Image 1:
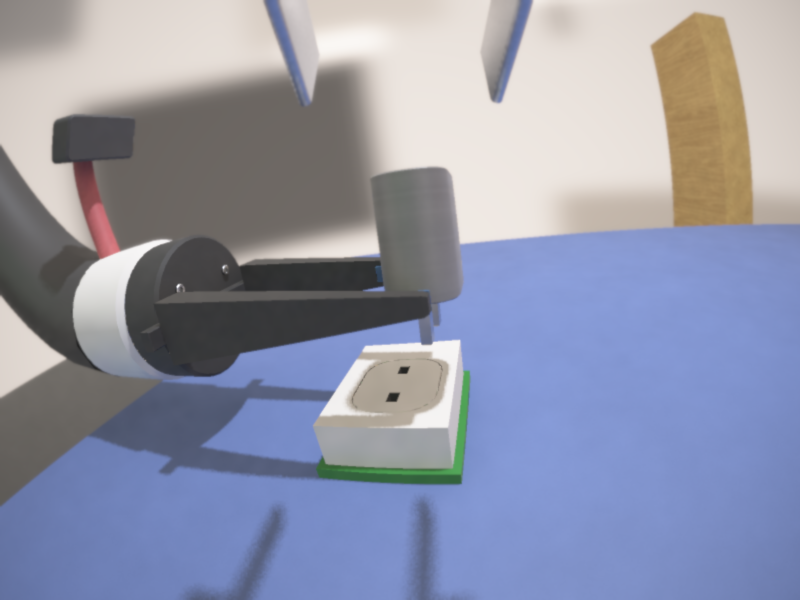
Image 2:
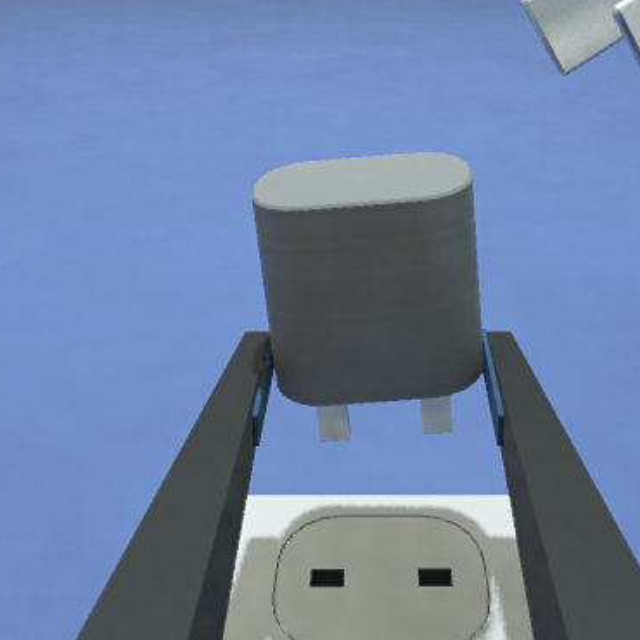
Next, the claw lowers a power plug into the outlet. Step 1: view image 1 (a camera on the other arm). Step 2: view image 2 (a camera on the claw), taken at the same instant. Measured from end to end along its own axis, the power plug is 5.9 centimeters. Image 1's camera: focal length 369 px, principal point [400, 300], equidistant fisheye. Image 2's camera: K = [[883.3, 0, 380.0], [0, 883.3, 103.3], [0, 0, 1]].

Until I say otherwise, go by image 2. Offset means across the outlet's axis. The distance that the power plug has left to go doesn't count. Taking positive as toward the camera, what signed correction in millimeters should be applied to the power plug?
+17.0 mm
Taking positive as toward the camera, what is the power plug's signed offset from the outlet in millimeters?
-17.0 mm
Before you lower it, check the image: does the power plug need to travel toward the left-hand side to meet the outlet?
Yes
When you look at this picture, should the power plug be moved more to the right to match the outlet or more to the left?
left
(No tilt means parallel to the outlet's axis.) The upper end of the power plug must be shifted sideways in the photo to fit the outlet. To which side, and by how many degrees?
Right, 5°
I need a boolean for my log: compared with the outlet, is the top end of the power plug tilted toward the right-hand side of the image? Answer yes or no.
no
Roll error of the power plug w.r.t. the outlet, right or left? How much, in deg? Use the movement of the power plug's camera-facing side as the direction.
0°
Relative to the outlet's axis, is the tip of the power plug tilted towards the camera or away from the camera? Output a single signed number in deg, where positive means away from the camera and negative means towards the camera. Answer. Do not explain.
-1
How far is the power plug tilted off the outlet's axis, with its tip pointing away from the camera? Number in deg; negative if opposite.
-1
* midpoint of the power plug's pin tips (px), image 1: [432, 333]
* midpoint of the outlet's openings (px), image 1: [398, 382]
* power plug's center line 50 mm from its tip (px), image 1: [417, 199]
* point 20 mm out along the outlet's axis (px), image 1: [390, 339]
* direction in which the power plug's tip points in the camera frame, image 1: [0.12, 0.97, 0.21]
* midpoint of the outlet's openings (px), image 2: [381, 577]
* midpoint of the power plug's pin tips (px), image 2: [386, 432]
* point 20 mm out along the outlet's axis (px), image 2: [381, 496]
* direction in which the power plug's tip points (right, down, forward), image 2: [0.09, 0.96, 0.28]
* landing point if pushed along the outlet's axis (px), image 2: [386, 516]
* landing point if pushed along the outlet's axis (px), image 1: [438, 382]
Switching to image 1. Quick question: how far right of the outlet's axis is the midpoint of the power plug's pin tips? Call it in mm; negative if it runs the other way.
16.2
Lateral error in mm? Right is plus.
16.2 mm
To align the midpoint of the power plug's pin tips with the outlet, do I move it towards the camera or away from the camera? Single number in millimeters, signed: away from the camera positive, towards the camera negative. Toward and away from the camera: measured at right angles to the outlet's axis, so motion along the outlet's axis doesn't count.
5.1
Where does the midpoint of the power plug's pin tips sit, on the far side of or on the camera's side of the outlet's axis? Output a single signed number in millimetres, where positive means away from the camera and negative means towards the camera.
-5.1
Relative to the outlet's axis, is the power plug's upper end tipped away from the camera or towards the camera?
away
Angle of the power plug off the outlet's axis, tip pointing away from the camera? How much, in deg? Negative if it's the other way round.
-5
